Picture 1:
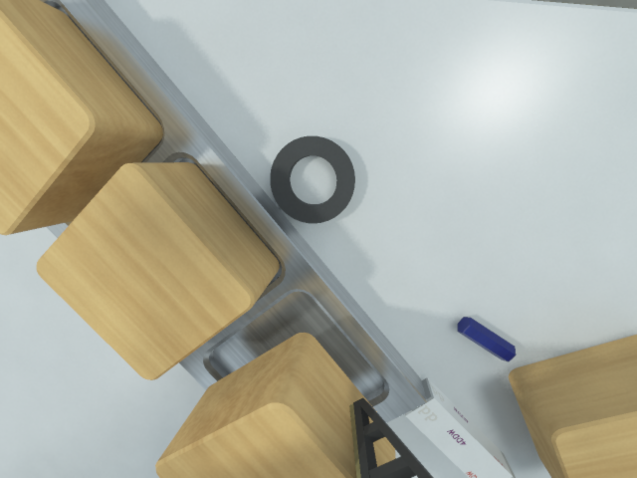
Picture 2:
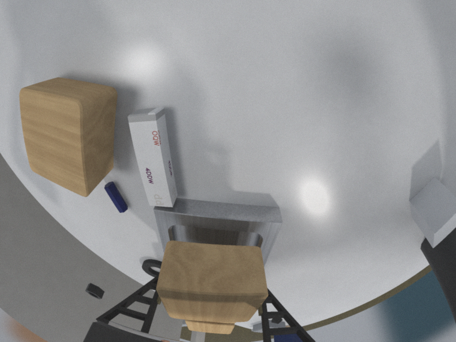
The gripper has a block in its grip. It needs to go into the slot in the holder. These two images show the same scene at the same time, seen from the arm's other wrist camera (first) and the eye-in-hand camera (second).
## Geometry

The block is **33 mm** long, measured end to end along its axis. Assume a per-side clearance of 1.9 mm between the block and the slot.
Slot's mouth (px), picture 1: (293, 375)
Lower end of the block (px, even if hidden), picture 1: (297, 411)
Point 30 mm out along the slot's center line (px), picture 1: (275, 435)
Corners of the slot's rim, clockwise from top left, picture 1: (201, 360), (300, 287), (391, 392), (287, 449)
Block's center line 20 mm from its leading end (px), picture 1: (282, 460)
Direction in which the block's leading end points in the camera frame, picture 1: [0.17, -0.30, 0.94]
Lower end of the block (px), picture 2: (212, 267)
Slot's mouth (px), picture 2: (213, 256)
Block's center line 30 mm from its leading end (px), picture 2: (210, 306)
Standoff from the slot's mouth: 14.0 mm
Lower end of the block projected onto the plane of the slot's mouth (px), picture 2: (213, 251)
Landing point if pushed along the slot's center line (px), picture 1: (303, 386)
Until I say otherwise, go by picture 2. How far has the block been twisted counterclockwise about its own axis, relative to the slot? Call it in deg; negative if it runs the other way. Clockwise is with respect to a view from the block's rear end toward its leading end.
-2
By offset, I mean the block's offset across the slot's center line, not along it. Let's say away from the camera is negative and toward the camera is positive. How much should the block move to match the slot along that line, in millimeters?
-6.8 mm
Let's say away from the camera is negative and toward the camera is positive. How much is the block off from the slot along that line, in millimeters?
+6.8 mm
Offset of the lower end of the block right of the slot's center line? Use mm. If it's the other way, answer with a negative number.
-0.4
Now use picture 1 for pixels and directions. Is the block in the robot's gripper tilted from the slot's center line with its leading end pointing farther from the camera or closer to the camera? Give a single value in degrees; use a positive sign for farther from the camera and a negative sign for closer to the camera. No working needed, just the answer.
-3
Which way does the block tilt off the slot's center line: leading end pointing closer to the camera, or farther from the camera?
Closer
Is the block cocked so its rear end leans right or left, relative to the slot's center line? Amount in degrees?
Left, 2°
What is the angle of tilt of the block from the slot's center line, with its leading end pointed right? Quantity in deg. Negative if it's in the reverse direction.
2
